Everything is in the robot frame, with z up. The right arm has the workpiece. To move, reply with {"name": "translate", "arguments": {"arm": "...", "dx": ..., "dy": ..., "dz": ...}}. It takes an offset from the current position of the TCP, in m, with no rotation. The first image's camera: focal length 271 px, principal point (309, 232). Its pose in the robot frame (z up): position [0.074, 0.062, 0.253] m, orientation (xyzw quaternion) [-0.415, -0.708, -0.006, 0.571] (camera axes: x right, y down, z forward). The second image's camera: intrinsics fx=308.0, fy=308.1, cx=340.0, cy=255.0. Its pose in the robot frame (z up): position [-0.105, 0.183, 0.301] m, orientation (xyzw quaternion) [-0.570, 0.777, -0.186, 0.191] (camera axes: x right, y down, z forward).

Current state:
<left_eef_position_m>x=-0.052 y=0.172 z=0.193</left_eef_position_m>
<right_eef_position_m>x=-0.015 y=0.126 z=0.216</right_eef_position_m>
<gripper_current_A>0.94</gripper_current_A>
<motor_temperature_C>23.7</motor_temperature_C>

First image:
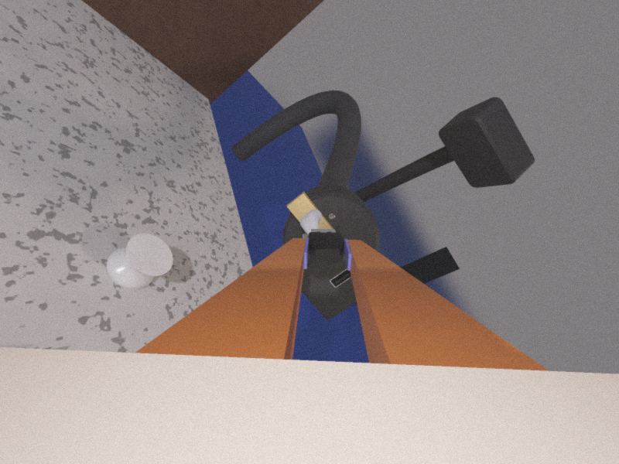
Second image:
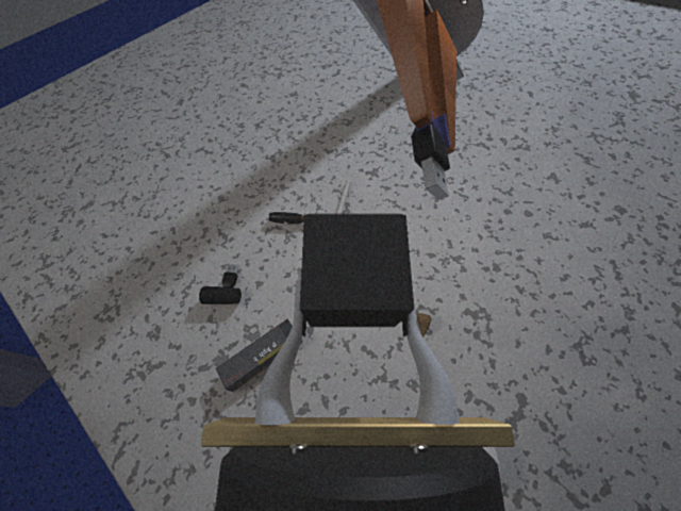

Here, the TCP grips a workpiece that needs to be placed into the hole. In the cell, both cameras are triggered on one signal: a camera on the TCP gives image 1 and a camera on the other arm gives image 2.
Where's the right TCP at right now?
x=-0.015 y=0.126 z=0.216

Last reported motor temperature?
23.7 C

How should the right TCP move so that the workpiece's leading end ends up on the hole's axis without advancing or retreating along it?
{"name": "translate", "arguments": {"arm": "right", "dx": 0.010, "dy": 0.030, "dz": -0.007}}
